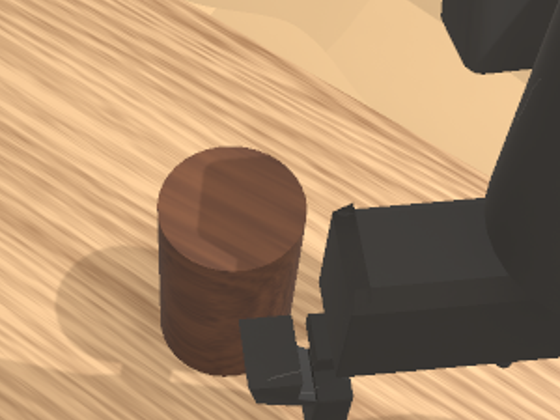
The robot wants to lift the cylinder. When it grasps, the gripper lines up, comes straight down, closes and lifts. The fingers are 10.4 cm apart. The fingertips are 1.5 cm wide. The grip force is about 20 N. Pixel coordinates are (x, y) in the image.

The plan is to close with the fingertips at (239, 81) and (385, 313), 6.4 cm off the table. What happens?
It slips out as the fingers close.
